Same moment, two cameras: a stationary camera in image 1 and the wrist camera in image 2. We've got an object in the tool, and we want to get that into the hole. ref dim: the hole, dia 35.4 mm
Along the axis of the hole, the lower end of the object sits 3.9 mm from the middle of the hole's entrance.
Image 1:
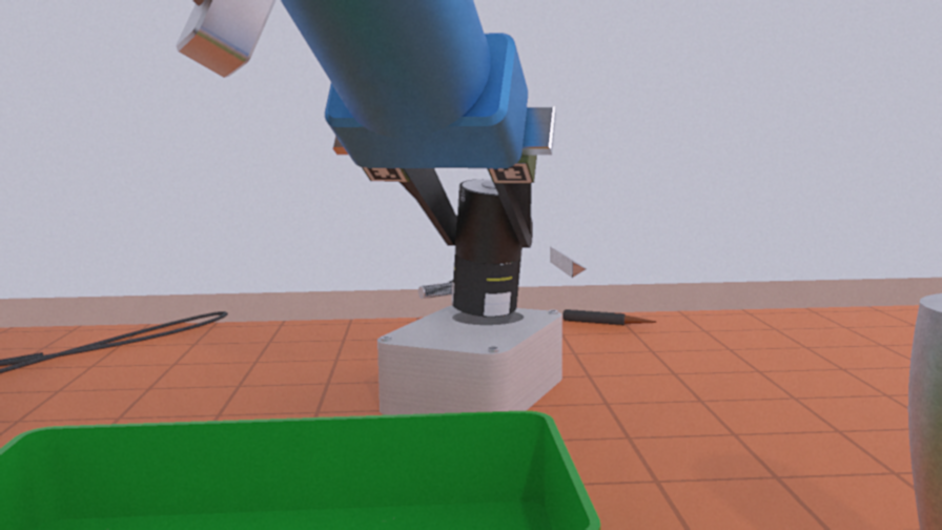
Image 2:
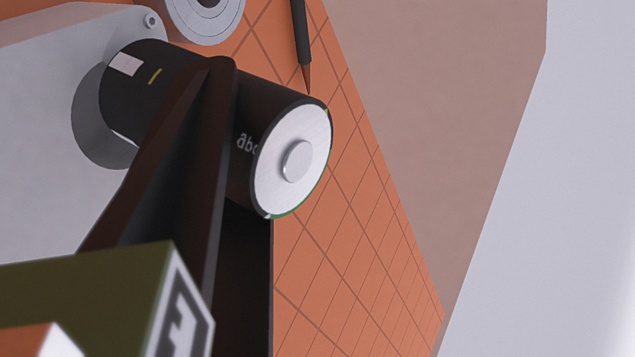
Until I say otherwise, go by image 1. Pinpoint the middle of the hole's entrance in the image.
(488,317)
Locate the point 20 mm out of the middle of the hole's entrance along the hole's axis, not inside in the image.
(487,276)
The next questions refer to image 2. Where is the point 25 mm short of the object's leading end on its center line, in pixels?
(200,116)
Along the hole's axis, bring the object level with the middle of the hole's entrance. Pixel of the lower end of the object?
(138,89)
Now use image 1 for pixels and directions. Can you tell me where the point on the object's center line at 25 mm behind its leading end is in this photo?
(487,257)
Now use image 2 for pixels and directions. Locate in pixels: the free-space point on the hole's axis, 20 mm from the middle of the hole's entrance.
(168,124)
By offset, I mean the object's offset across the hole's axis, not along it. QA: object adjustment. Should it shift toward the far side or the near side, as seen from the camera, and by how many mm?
Near side, 3.6 mm
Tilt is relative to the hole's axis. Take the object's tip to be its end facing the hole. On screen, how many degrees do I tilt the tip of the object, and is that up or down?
10°, down
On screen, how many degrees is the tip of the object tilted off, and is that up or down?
10°, up
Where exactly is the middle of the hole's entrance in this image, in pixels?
(123,114)
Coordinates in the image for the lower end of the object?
(146,91)
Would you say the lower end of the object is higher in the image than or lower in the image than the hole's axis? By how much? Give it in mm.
8.5 mm higher
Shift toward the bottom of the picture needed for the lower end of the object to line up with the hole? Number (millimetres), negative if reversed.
8.5
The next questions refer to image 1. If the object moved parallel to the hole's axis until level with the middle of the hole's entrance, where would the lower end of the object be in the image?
(484,313)
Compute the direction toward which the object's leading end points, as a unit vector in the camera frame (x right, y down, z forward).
[-0.07, 0.95, 0.31]
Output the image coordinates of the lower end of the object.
(484,305)
